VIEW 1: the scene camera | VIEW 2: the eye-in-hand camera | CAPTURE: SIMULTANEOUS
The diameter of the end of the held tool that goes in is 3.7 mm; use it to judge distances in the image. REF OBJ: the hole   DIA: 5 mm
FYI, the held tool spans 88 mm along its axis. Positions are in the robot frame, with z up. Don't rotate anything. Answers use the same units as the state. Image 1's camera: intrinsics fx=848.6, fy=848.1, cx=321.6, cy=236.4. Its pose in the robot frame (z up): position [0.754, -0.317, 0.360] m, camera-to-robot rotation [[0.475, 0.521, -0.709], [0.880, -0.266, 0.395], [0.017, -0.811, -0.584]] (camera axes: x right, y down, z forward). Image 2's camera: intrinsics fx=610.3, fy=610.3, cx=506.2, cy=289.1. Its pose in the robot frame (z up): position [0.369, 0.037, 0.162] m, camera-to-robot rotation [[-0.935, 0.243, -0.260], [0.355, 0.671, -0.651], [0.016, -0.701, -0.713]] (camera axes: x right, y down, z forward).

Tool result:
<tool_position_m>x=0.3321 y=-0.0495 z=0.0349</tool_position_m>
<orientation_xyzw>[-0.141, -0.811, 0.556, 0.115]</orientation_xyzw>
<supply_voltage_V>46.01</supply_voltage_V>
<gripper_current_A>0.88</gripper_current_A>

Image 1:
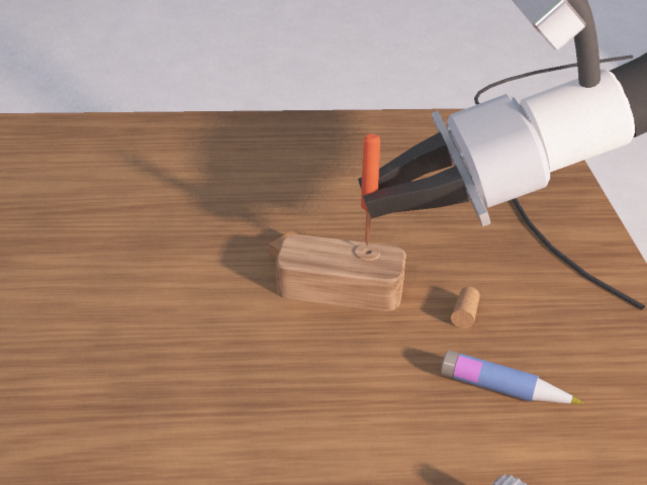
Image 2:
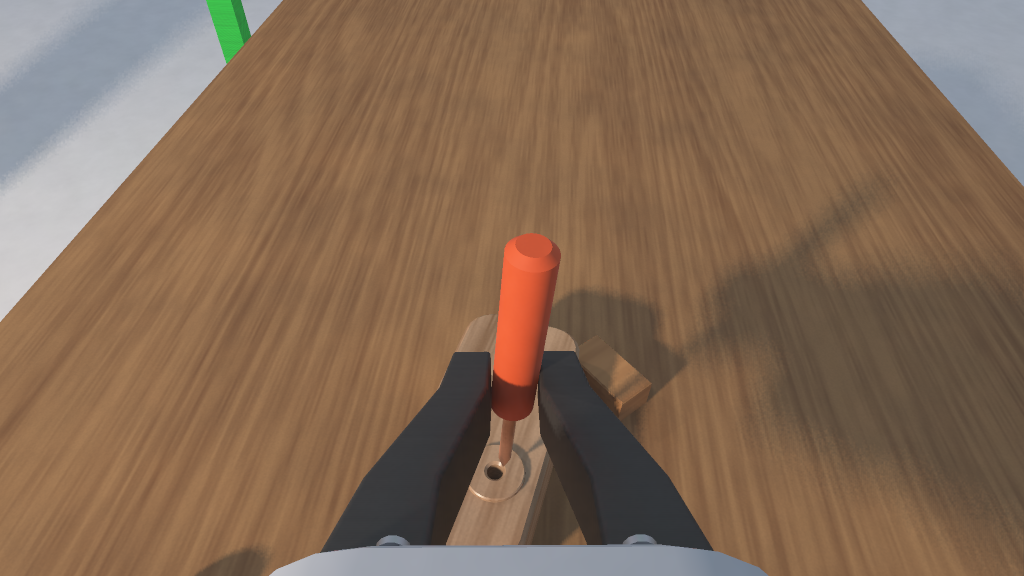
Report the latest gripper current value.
0.88 A
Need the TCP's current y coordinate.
-0.0495
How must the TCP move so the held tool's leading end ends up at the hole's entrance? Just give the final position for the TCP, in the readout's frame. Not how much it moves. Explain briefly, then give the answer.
Now at x=0.3321 y=-0.0495 z=0.0349
Move by x=0.0023 y=-0.0009 z=-0.0032
x: 0.3321 + 0.0023 = 0.3344
y: -0.0495 - 0.0009 = -0.0504
z: 0.0349 - 0.0032 = 0.0317
Answer: x=0.3344 y=-0.0504 z=0.0317
